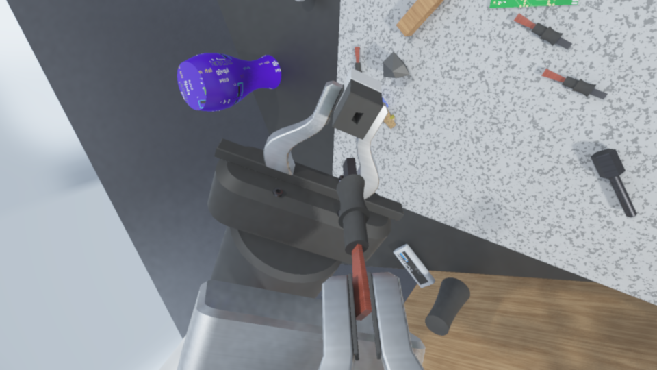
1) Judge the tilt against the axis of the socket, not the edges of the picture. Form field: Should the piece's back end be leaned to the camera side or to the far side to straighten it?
The back end should be leaned 7° to the camera side.

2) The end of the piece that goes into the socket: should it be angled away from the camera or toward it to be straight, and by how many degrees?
Away from the camera, 7°

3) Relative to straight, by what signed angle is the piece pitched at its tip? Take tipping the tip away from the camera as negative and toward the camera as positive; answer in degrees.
+7°

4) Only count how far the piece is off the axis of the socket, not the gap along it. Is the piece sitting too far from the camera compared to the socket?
Yes

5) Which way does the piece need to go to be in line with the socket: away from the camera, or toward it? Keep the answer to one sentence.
It needs to go toward the camera.

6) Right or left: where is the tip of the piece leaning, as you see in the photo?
left

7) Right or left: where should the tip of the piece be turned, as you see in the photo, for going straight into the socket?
right

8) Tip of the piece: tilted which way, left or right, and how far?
5° to the left

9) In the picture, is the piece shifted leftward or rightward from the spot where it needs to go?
It's shifted leftward.
